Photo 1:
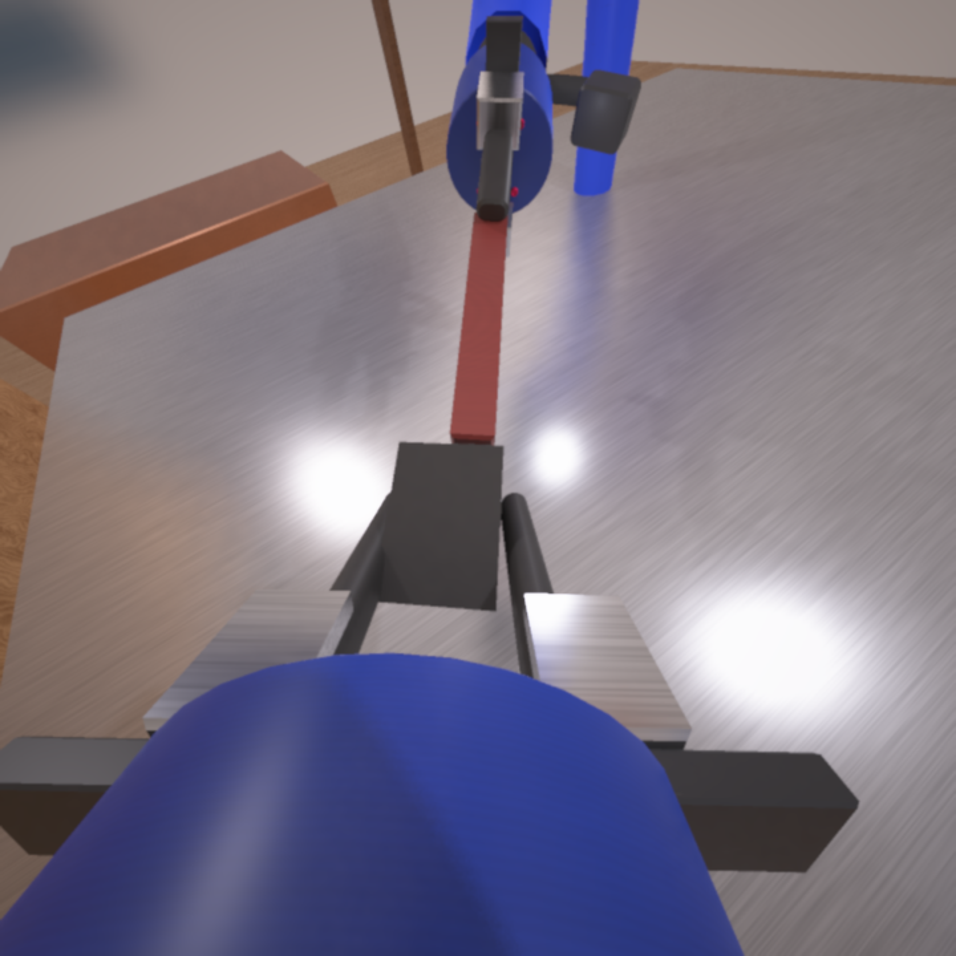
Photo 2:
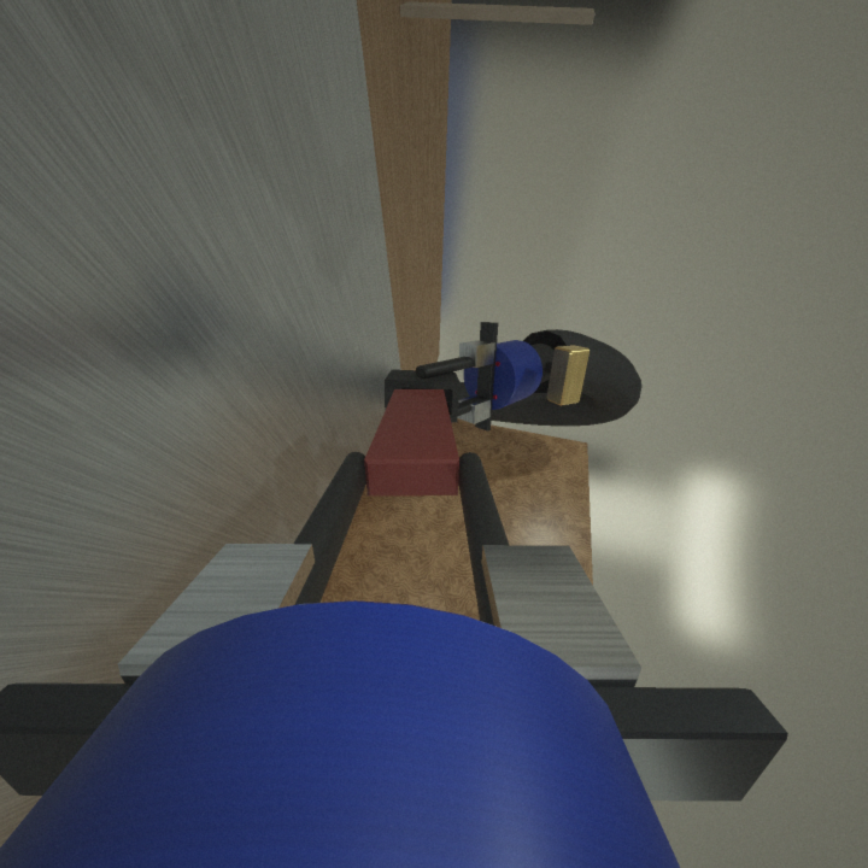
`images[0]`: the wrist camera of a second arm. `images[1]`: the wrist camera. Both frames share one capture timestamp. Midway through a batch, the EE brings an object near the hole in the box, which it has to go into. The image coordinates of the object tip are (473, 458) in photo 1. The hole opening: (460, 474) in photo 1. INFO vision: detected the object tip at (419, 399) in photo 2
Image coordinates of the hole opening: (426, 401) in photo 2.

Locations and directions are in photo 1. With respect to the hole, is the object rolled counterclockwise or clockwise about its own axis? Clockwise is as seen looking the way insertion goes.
counterclockwise

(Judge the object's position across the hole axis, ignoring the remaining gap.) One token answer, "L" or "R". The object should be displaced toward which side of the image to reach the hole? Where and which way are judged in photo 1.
L

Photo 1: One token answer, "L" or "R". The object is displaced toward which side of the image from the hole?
R

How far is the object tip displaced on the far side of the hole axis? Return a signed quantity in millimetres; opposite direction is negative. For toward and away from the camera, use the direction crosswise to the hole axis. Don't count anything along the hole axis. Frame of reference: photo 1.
5

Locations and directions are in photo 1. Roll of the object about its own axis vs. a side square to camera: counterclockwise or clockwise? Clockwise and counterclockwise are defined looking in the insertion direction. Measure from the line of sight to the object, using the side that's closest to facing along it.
clockwise
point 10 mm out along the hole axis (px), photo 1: (462, 450)
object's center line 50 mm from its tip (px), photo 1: (481, 359)
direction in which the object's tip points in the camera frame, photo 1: [-0.07, 0.93, -0.35]
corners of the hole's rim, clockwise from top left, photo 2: (401, 387), (453, 389), (451, 414), (401, 412)
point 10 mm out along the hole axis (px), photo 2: (426, 404)
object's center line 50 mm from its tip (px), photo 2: (417, 420)
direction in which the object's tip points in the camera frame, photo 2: [-0.01, -0.36, 0.93]
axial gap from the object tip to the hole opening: 9 mm
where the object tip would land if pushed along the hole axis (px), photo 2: (419, 396)
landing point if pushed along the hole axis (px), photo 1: (471, 480)
